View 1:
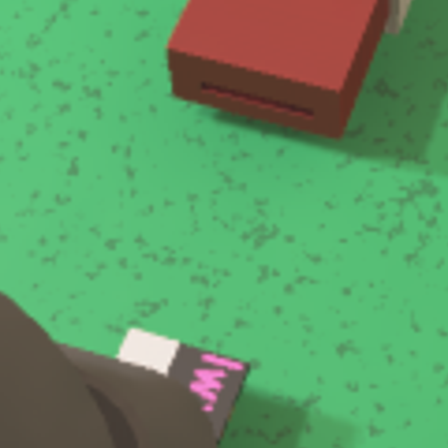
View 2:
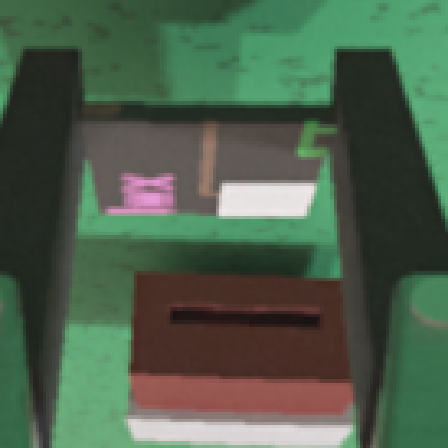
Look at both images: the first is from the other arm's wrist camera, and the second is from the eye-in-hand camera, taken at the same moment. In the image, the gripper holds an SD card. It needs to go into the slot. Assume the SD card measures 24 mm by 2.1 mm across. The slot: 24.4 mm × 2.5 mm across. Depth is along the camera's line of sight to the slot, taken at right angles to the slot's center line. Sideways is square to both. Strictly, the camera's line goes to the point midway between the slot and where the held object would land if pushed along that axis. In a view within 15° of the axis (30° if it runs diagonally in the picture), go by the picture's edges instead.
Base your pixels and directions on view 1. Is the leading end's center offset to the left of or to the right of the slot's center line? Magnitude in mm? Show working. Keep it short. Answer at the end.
Leading end at [190, 347], slot at [256, 100]
Gap along the axis ≈ 57.6 mm
Pushed straight in, it lands at [287, 106]
Its miss has a component of 31.7 px to the right
Scale that way ≈ 4.87 px/mm
Offset = 31.7 / 4.87 = 6.5 mm
Answer: 6.5 mm right
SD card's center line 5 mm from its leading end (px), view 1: [180, 369]
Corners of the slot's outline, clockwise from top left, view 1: [200, 82], [312, 110], [312, 118], [201, 89]
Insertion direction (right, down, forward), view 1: [0.22, -0.77, 0.59]
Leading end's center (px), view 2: [201, 206]
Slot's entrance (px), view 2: [246, 316]
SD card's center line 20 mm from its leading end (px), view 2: [206, 153]
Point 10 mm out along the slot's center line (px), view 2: [248, 301]
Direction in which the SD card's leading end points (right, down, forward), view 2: [0.03, 0.43, 0.90]
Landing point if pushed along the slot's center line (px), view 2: [202, 318]
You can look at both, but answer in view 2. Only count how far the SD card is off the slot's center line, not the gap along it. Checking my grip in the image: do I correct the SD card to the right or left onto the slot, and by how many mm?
Right, 7.0 mm
